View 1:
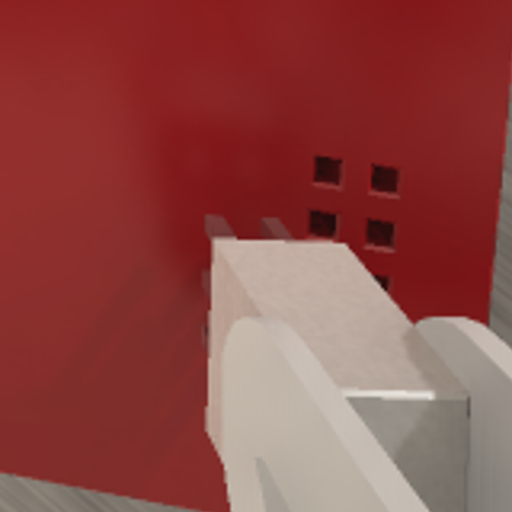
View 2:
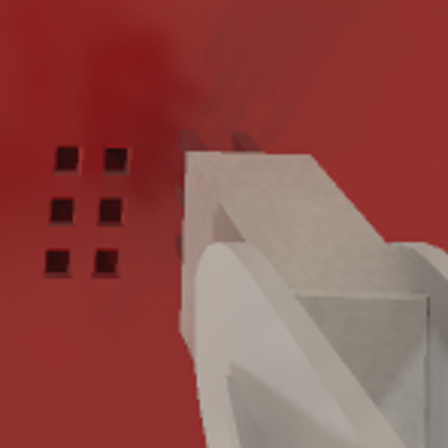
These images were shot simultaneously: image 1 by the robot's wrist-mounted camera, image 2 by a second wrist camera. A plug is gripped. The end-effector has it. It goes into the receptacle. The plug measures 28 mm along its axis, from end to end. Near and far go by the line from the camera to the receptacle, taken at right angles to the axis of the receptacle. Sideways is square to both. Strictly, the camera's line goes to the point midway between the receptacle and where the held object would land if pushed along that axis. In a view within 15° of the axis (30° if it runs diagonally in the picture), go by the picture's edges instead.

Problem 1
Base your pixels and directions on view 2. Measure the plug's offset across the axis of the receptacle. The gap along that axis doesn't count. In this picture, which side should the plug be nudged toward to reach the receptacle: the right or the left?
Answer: It should be nudged toward the left.

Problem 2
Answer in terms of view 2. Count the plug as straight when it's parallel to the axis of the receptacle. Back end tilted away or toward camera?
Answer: toward

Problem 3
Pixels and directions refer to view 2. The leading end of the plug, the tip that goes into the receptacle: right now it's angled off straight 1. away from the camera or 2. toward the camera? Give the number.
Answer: 1

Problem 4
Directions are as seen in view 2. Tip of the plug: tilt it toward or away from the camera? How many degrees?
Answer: Toward, 6°

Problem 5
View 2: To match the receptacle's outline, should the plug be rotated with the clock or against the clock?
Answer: with

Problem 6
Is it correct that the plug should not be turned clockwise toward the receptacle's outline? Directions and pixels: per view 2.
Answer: No

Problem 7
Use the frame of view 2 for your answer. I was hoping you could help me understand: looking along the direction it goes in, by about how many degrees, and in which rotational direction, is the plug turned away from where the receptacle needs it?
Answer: 3° counterclockwise

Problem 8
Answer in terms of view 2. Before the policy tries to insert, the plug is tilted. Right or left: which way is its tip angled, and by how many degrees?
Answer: Right, 6 degrees

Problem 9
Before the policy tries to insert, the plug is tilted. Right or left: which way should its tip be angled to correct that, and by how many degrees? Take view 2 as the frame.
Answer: Left, 6 degrees

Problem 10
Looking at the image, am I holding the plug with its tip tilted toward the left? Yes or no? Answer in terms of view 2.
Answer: No
